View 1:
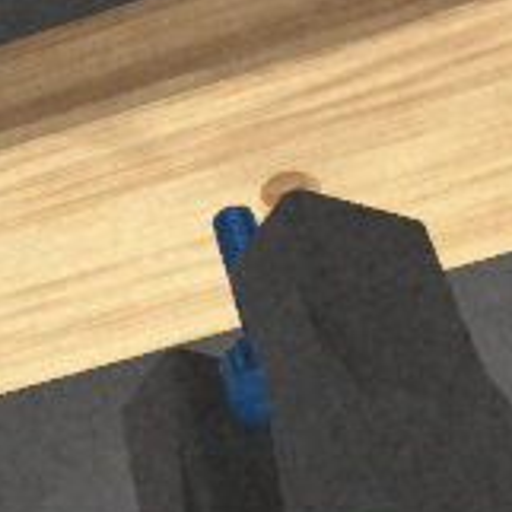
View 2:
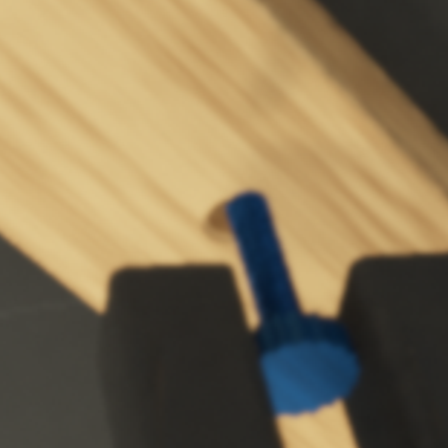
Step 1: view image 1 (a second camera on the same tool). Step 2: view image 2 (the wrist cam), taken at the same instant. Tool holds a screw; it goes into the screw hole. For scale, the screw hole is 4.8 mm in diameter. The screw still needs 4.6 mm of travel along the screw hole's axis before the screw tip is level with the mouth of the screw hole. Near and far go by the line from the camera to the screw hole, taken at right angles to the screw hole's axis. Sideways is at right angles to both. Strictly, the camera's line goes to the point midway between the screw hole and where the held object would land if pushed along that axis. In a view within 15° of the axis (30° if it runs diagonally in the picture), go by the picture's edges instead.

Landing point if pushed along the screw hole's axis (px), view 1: (222,185)
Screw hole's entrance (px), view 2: (234,220)
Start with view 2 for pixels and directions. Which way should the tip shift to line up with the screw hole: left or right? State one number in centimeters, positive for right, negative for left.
-0.14
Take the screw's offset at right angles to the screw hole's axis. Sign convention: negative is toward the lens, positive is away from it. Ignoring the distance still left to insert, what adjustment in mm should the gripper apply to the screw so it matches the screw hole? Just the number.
6.4
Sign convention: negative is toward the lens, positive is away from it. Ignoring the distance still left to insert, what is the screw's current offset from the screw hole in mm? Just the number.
-6.4
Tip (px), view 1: (232,218)
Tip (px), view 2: (246,204)
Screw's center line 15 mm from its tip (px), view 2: (284,327)
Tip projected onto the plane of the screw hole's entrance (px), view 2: (236,169)
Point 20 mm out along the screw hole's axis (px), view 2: (282,380)
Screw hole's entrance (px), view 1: (287,194)
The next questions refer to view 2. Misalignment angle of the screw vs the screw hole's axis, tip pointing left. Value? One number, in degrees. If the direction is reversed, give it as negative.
0
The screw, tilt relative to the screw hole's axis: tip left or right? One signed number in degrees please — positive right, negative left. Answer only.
0
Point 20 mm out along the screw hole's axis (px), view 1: (341,352)
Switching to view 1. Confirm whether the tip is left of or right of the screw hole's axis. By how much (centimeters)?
0.53 cm left
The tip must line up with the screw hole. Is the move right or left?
Right
